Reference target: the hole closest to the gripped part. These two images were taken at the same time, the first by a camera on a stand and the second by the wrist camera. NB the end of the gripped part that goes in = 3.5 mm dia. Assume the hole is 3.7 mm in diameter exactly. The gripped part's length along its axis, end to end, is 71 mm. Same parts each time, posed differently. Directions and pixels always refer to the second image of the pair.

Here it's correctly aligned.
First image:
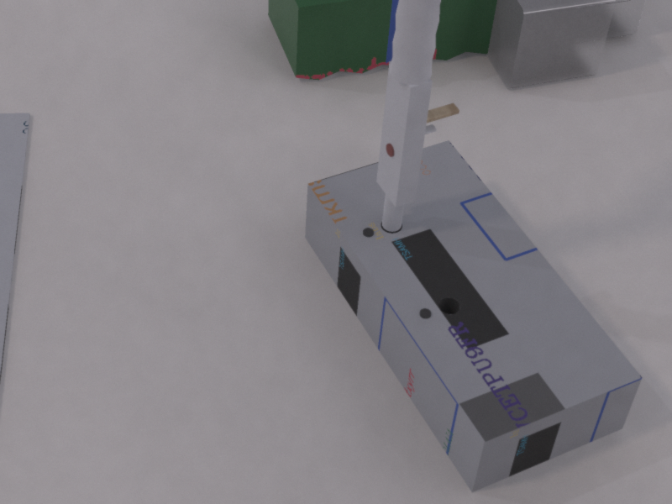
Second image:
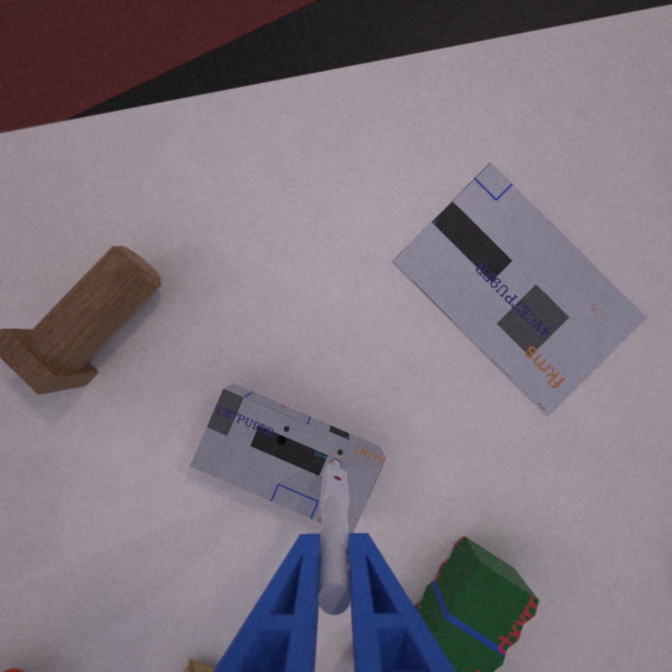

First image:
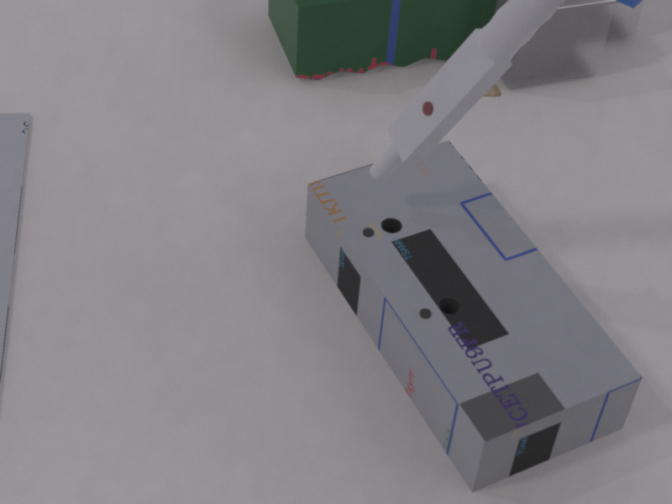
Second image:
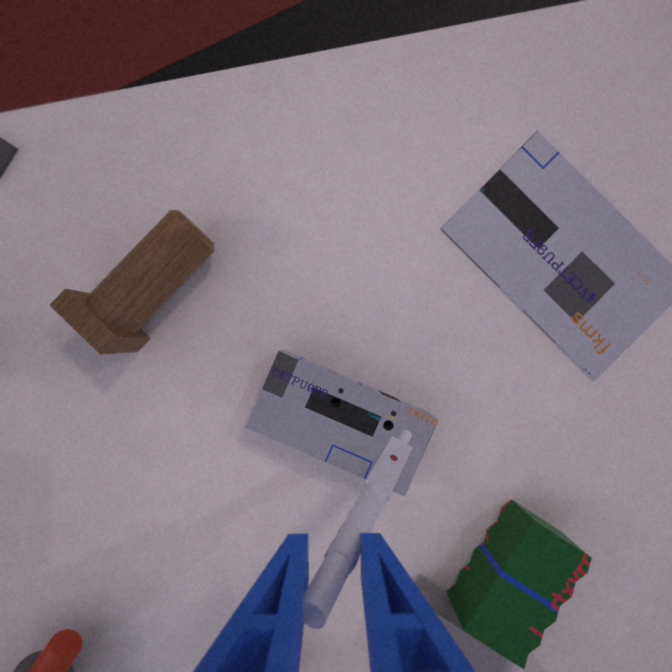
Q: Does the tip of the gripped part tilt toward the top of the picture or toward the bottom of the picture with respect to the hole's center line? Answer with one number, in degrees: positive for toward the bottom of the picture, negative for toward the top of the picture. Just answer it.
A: -13
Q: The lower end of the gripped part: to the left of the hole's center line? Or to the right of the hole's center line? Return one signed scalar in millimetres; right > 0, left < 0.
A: 5
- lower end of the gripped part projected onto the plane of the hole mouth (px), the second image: (401,428)

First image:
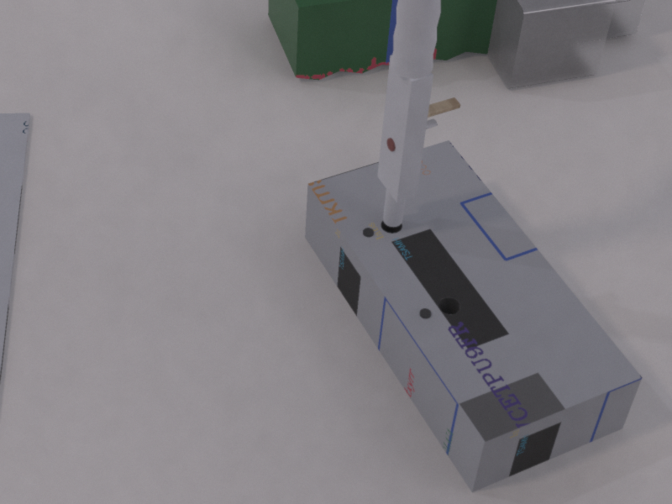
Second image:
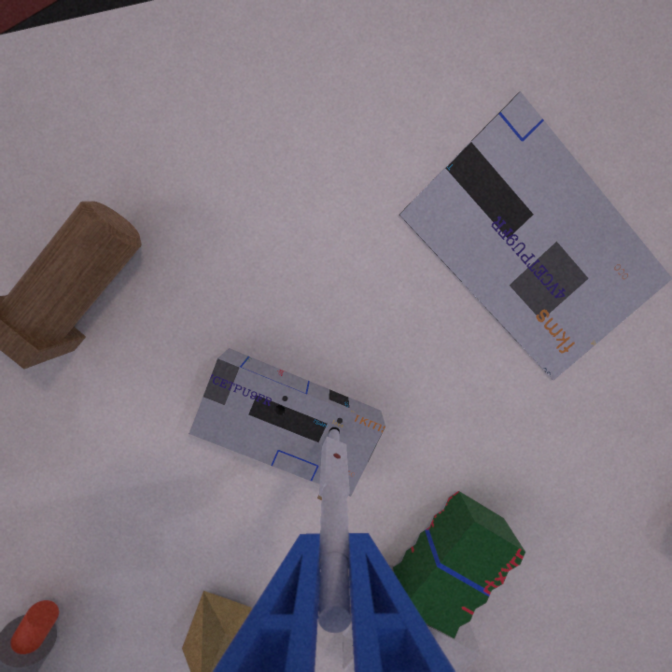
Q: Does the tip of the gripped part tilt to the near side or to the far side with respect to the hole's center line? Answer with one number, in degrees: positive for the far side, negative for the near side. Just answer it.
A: 0
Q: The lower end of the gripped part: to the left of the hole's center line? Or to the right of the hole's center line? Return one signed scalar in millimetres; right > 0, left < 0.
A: 0
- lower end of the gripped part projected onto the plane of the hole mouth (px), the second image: (334,432)

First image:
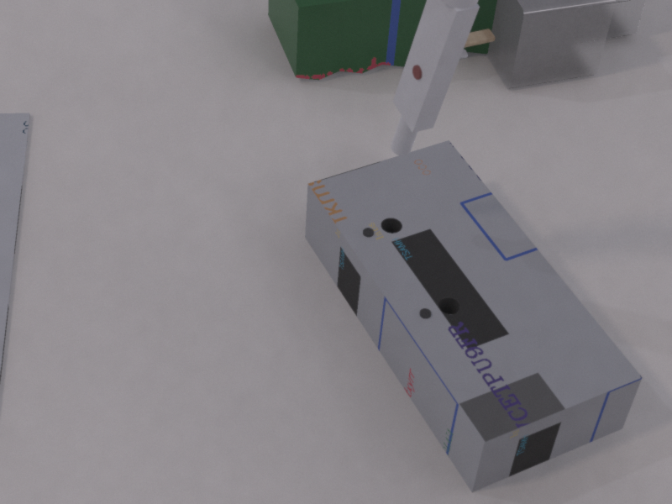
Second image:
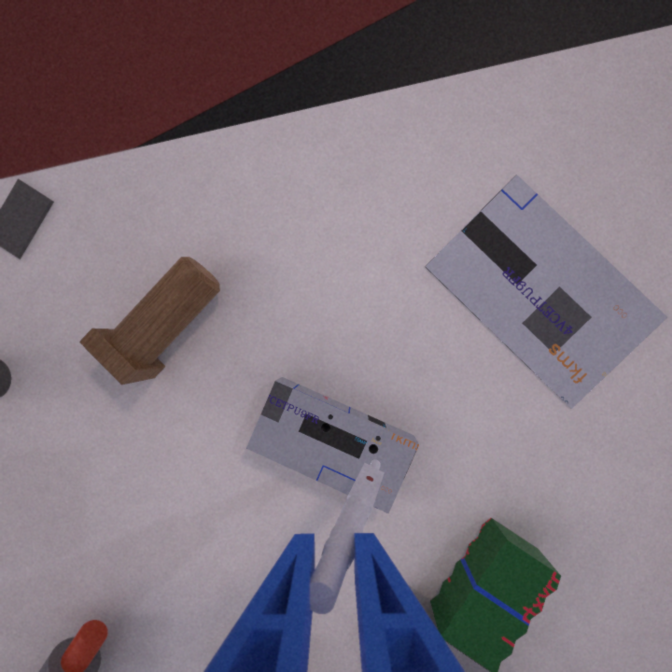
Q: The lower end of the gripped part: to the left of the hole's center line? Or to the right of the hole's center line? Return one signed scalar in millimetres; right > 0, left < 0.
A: 0
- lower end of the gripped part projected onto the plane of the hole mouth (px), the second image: (373,449)

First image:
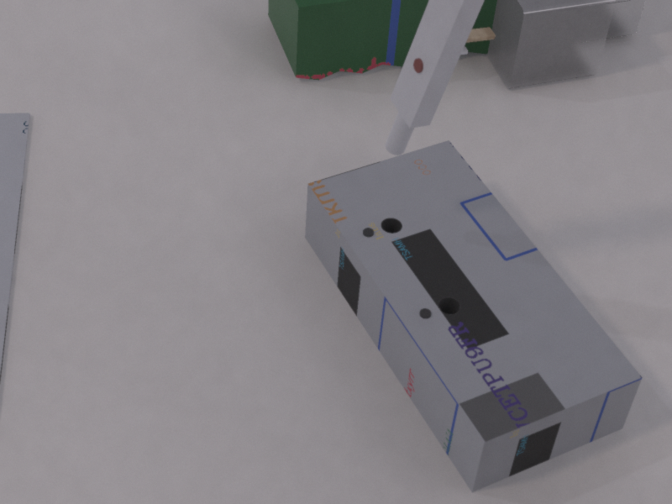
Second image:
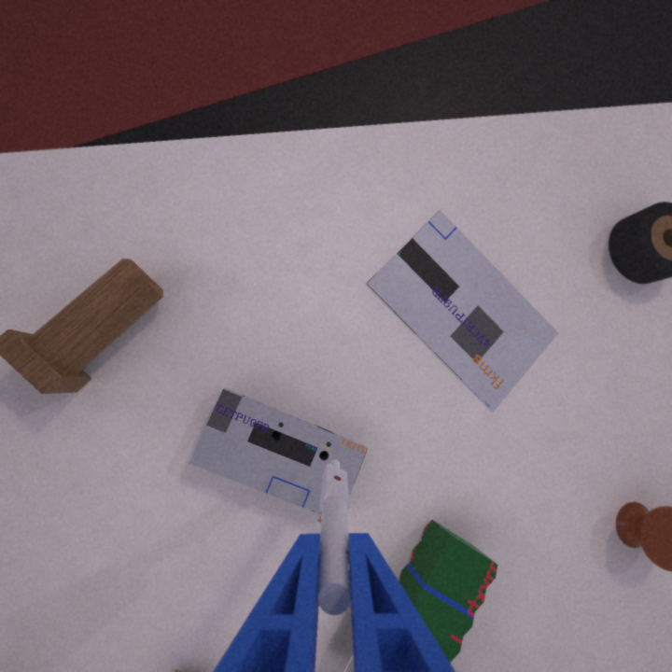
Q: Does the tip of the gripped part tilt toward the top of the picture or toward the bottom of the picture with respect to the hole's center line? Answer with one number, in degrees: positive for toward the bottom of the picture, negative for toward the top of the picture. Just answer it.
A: -7
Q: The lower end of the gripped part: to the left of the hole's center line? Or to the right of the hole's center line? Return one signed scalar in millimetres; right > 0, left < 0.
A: 1
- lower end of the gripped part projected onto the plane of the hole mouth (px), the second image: (327,455)
